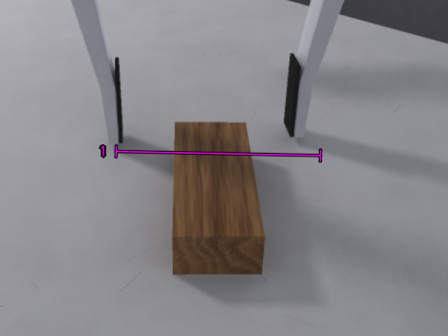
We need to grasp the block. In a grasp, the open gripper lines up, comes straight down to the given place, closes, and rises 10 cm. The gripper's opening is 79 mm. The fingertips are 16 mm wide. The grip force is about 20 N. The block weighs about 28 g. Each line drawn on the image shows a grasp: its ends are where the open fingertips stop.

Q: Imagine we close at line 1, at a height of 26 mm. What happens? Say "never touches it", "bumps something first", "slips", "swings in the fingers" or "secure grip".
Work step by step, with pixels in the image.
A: Open fingertips: (116, 151) and (320, 155)
Way in: clear.
Between the pads: nothing. They close 9 mm short of it.
Answer: never touches it
